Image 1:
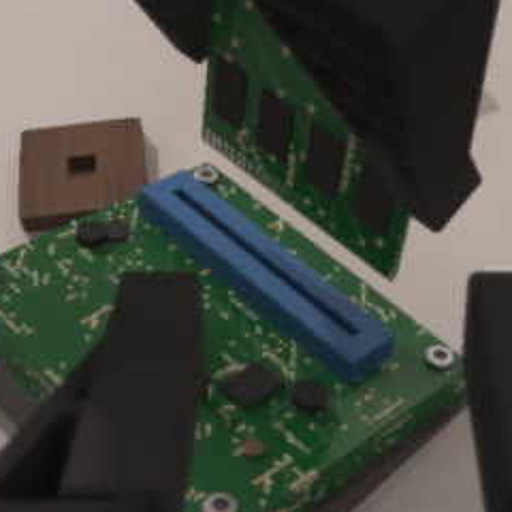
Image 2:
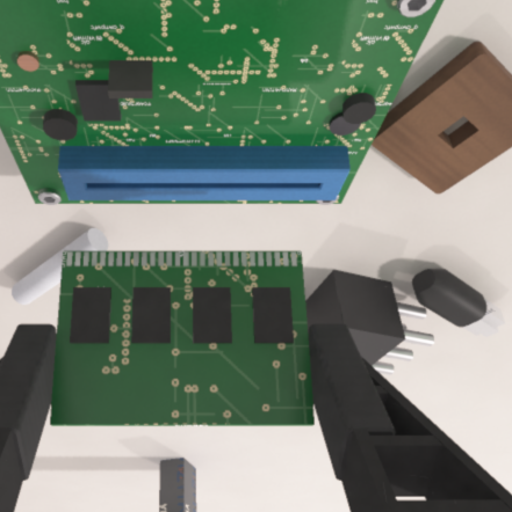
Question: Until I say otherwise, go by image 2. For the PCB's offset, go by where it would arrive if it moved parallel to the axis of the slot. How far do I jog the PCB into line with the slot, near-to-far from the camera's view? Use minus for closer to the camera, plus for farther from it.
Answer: -2 mm
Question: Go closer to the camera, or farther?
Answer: Closer.
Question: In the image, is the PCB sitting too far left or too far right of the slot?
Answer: Left
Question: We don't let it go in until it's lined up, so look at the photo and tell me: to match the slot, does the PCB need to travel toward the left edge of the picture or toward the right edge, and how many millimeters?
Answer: Toward the right edge, 5 mm
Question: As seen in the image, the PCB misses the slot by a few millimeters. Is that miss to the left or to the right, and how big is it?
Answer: To the left, 5 mm
